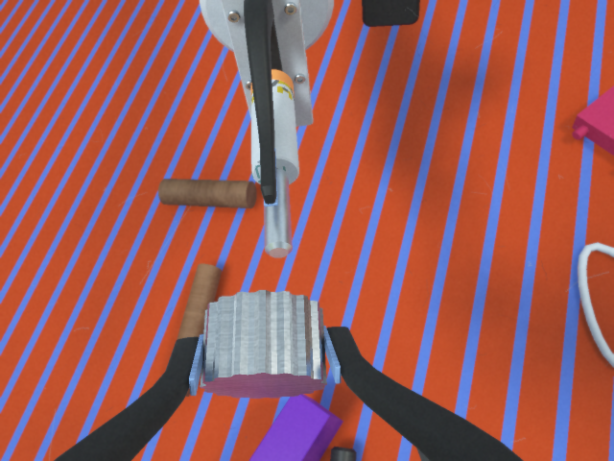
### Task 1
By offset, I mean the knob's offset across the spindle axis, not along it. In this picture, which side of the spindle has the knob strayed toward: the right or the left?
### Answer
It has strayed toward the left.

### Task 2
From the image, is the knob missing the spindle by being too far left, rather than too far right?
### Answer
Yes

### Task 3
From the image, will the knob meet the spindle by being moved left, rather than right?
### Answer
No

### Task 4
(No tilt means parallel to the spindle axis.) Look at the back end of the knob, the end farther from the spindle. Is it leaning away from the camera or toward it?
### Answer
Away

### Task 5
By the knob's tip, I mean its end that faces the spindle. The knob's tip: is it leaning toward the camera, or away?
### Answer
toward

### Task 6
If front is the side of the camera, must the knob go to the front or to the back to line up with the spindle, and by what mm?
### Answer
To the back, 3.3 mm.

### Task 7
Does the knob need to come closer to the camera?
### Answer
No.

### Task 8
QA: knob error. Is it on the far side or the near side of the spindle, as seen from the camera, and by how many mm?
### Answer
Near side, 3.3 mm
